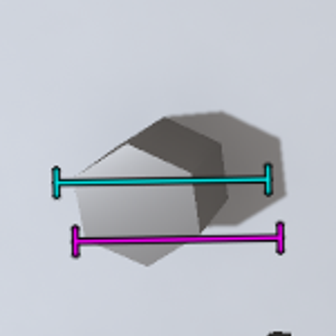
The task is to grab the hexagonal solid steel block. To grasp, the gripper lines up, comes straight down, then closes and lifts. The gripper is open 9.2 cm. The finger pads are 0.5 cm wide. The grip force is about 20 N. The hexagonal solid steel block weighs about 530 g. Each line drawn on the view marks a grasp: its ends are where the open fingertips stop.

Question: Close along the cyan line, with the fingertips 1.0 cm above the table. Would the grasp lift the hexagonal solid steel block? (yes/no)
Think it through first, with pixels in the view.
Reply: Open fingertips: (56, 182) and (268, 179)
Way in: clear.
The fingers overlap it by 2.6 cm from their tips.
Width at the pads: 4.6 cm
Once gripped, the pads press on it head-on.
Weight: about 530 g
Center of mass: (156, 189), 0.1 cm horizontally from the middle of where it's gripped
The pads can hold that.
Answer: yes
